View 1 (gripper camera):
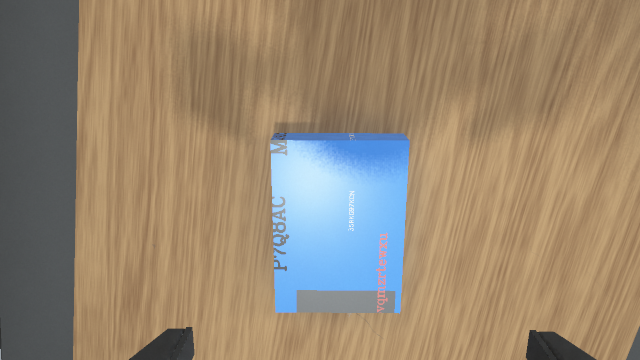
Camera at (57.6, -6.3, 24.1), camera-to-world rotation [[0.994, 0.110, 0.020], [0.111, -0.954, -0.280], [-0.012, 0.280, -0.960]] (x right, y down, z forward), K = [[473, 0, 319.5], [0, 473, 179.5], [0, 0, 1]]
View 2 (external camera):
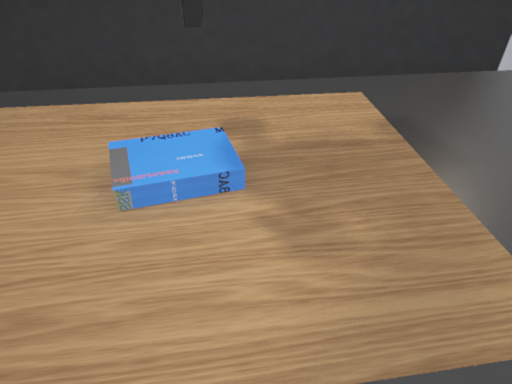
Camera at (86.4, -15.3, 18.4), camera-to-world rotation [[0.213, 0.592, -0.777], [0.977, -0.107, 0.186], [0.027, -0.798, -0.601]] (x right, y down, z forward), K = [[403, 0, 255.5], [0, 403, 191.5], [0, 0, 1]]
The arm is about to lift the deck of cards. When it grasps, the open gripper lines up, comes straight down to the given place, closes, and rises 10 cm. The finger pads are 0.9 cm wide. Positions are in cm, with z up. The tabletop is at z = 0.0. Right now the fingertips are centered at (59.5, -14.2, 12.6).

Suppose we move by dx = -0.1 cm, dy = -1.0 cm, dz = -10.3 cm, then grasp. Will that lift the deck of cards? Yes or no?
No

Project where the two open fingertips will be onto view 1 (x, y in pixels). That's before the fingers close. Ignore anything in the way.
(247, 231) and (436, 232)

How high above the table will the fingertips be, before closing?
2.3 cm
